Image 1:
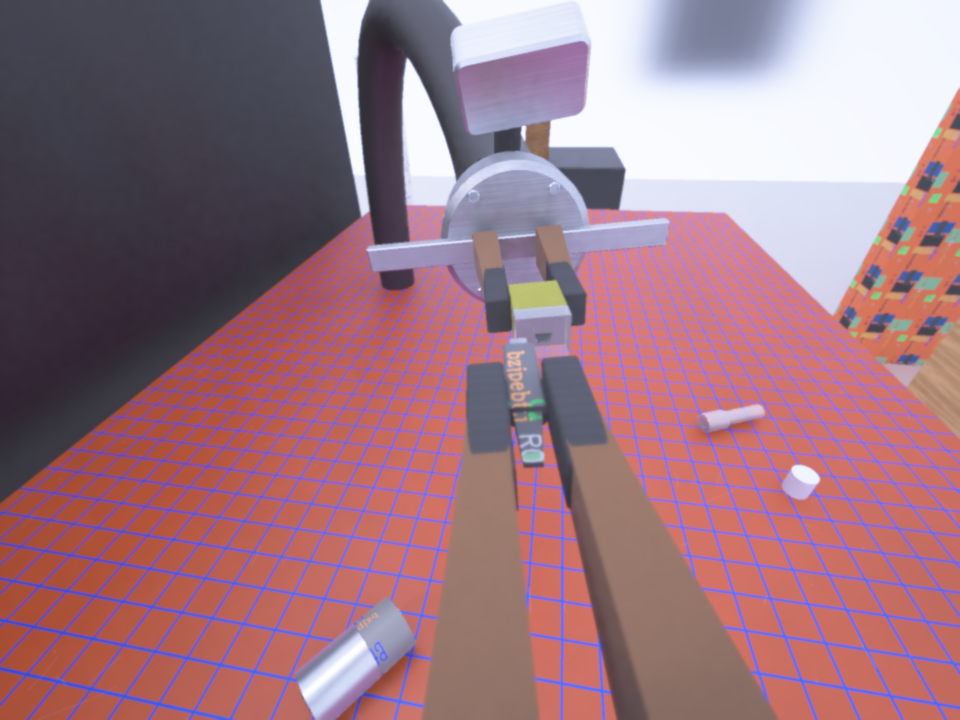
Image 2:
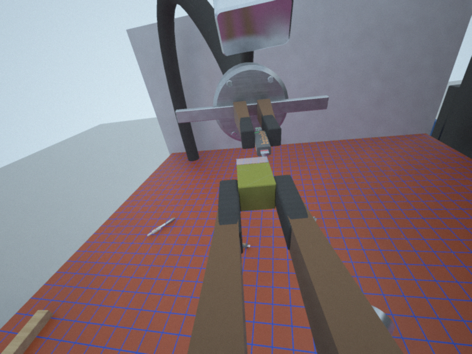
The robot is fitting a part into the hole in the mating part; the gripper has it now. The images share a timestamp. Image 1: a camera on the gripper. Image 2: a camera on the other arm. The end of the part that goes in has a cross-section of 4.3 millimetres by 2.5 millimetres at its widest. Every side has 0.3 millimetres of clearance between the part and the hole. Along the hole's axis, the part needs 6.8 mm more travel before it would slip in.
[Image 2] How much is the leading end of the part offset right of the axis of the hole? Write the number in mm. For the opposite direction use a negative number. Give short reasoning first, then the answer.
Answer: Tip at [265, 155], hole at [252, 169]
Gap along the axis ≈ 6.8 mm
Pushed straight in, it lands at [267, 161]
Its miss has a component of 16.3 px right
Scale that way ≈ 1.98 px/mm
Offset = 16.3 / 1.98 = 8.2 mm
Final answer: 8.2
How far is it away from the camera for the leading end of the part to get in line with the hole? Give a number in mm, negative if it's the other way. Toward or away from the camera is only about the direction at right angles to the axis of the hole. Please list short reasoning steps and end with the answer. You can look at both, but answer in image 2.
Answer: Image 2: tip at [265, 155], hole at [252, 169]
Image 1: tip at [517, 342], hole at [543, 338]
Let g be the gap along the axis, d the offset away from image 2's camera, and s the offset to the right in image 2
s ≈ 8.2 mm
In image 2 it looks 5.9 mm out along the axis: 0.52 g - 0.85 d + 0.06 s = 5.9
In image 1 it looks -0.8 mm out along the axis: 0.53 g + 0.77 d - 0.35 s = -0.8
Solving: g = 7.0 mm, d = -2.1 mm
Final answer: 2.1
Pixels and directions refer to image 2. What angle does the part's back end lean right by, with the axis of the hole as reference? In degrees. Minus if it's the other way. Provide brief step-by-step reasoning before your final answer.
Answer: Tip at [265, 155]
30 mm back along its center line: [259, 134]
If it were straight, that would be at [258, 134]
The difference has a component of 1.2 px right
At about 1.54 px/mm, that's 1.2 / 1.54 = 0.8 mm
Its back end leans asin(0.8 / 30) = 2° that way, so its tip points left
Final answer: 2
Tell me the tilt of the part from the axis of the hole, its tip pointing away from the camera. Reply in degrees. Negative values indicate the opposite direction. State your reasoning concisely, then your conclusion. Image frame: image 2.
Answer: Tip at [265, 155]
30 mm back along its center line: [259, 134]
If it were straight, that would be at [258, 134]
The difference has a component of 0.6 px away from the camera
At about 1.43 px/mm, that's 0.6 / 1.43 = 0.4 mm
Its back end leans asin(0.4 / 30) = 1° that way, so its tip points toward the camera
Final answer: -1
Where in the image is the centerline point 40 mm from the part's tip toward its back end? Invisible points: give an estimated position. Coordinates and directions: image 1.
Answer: [533, 458]
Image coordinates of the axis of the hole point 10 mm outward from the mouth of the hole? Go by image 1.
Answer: [549, 357]
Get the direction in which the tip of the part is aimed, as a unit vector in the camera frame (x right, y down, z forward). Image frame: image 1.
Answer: [0.01, -0.56, 0.83]
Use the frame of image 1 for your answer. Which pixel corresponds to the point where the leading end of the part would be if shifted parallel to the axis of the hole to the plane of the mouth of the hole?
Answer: [515, 329]
